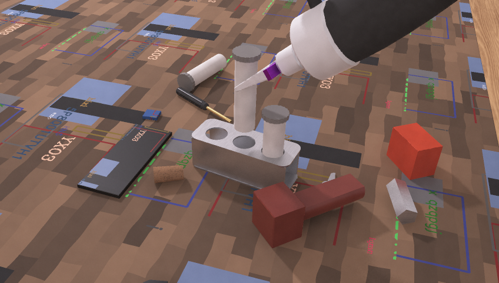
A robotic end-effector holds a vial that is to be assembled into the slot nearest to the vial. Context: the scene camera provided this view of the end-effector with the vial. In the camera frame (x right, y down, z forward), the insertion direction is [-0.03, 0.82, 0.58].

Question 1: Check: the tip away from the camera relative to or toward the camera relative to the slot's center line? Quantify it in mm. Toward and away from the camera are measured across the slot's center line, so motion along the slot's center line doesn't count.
Can't tell exactly from this view: probably between 5.0 mm toward and 5.0 mm away. I'd look again from closer, or from another side.
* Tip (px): (244, 127)
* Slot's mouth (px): (244, 142)
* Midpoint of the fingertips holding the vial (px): (241, 85)
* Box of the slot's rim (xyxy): [232, 135, 255, 148]
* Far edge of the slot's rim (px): (244, 135)
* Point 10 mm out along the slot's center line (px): (244, 135)
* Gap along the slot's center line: 23.6 mm
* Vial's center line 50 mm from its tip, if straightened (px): (245, 93)
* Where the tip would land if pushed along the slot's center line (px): (243, 142)
